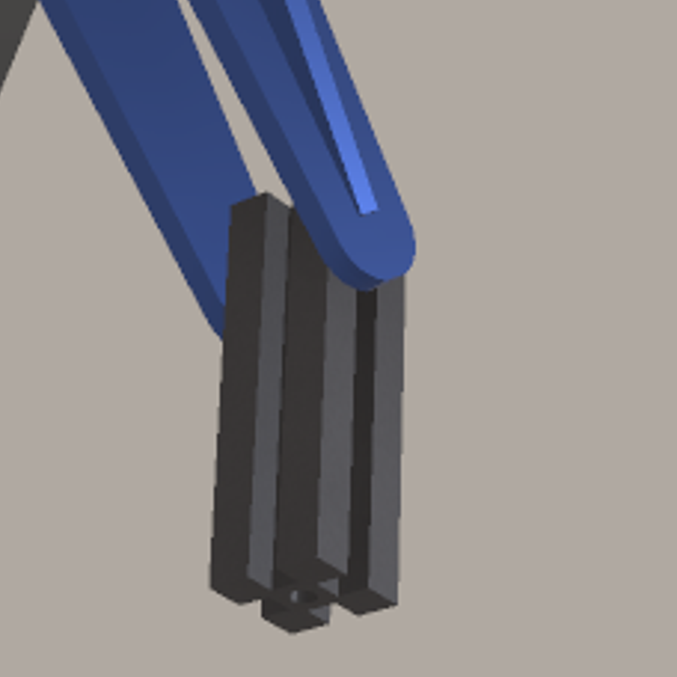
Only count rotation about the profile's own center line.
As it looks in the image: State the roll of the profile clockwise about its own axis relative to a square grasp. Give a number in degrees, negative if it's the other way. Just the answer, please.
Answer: 13

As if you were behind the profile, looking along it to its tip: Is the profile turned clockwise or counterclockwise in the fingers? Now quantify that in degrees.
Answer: counterclockwise, 13°

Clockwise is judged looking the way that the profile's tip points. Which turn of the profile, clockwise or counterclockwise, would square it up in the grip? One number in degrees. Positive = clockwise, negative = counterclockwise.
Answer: 13

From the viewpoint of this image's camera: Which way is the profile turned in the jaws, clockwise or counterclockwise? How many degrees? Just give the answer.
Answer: clockwise, 13°
